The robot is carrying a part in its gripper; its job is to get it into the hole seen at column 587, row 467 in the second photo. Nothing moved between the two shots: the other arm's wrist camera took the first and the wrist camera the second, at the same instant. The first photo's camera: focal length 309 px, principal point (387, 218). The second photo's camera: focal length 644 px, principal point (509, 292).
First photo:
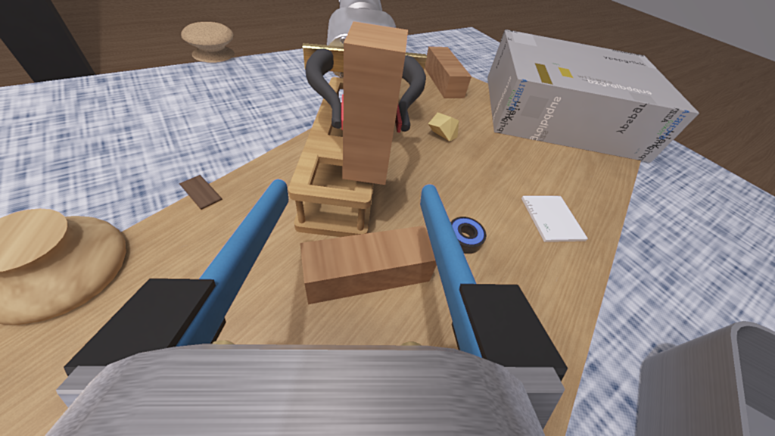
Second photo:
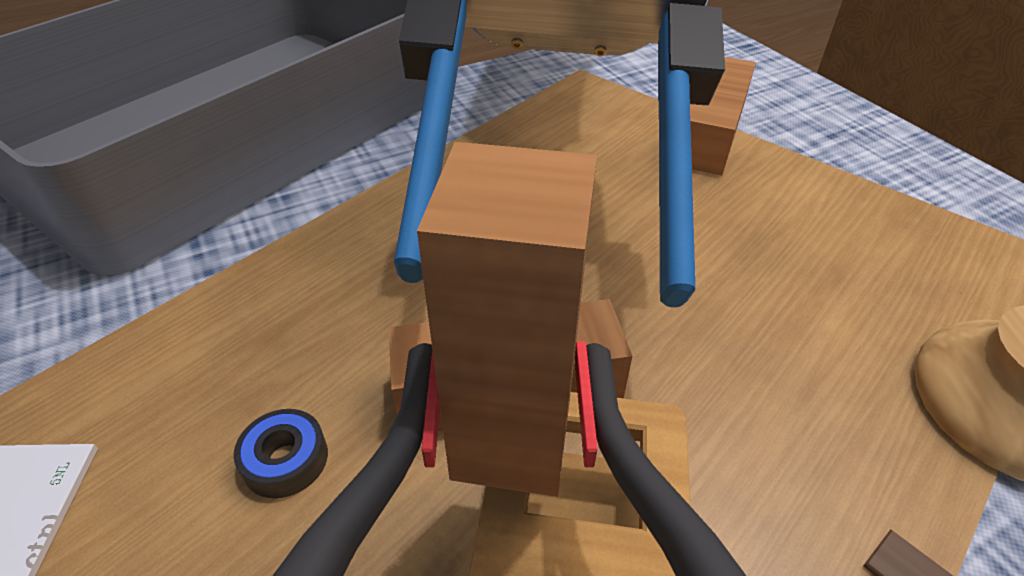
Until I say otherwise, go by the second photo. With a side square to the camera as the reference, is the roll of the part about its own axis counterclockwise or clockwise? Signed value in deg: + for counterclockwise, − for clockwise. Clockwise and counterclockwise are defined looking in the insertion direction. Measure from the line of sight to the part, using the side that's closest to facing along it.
-9
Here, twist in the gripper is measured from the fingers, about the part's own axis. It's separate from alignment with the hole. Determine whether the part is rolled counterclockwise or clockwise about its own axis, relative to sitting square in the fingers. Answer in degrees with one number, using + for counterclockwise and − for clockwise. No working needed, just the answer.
-10
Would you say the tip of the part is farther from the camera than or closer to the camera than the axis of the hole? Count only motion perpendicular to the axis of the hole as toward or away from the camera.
farther
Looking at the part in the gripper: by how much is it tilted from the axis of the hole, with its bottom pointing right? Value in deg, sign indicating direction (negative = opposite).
0
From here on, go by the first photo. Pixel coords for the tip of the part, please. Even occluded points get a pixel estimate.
(366, 167)
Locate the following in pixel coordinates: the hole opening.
(335, 171)
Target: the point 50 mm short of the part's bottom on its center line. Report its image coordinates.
(372, 100)
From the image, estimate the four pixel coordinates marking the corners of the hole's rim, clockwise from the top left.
(318, 155), (359, 160), (354, 189), (309, 183)
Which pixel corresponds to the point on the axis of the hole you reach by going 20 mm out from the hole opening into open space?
(335, 148)
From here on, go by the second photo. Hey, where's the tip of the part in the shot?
(512, 441)
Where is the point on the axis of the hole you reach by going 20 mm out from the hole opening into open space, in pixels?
(594, 426)
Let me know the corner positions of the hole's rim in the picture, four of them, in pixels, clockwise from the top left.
(539, 415), (643, 428), (642, 527), (526, 510)
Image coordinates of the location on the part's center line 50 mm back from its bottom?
(512, 315)
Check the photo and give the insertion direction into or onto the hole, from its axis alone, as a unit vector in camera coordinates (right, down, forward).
[0.00, 0.71, 0.70]
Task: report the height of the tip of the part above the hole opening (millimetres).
8 mm
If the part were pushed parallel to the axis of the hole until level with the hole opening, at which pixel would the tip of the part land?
(512, 456)
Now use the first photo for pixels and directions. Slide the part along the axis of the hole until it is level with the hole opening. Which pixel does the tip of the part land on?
(365, 176)
